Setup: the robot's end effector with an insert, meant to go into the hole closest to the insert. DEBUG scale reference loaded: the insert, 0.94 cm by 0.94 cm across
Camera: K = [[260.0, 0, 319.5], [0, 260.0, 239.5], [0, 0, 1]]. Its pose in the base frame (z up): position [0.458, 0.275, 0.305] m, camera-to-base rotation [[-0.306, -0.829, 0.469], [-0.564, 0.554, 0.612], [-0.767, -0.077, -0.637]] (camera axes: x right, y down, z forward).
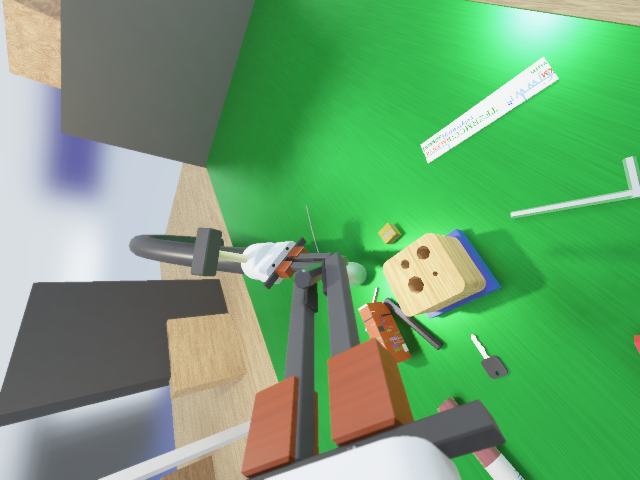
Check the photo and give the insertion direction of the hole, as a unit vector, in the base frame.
[0.00, 0.00, -1.00]
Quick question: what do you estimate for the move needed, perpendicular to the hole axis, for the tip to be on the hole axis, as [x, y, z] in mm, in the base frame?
[-0.5, 1.4, 0.0]
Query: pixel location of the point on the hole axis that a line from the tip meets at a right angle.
x=342, y=262
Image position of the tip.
x=343, y=261
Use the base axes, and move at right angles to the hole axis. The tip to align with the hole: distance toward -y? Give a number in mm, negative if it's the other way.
-1.4
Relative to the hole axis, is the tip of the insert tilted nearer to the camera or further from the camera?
Further
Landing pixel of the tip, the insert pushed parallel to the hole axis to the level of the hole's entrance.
x=405, y=263
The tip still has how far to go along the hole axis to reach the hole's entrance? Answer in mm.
90.6 mm
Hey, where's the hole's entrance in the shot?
x=404, y=264
